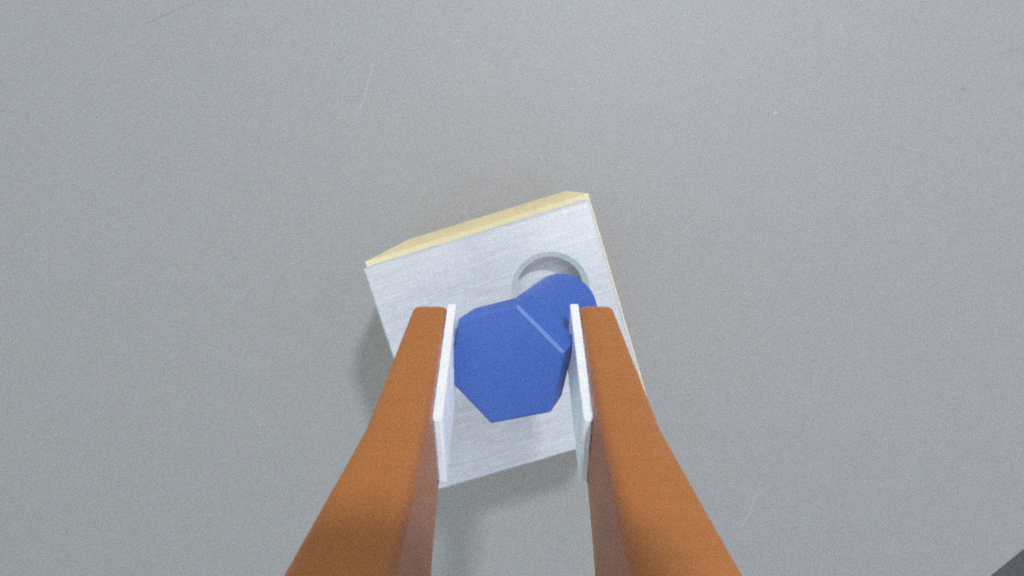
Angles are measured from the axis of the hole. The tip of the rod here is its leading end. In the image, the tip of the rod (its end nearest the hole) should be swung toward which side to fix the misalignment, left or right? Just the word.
left
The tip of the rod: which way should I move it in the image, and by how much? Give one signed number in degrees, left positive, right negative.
17.6°
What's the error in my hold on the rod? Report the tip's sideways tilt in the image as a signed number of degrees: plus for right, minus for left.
17.6°
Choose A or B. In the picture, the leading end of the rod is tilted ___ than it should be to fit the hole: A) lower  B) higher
B
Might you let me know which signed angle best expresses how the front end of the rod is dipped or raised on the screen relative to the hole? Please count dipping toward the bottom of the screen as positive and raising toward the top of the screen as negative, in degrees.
-3.7°
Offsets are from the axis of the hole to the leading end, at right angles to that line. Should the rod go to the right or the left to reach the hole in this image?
The left
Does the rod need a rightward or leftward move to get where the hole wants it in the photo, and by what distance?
Leftward, 1.1 mm
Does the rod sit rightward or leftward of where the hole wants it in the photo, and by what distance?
Rightward, 1.1 mm
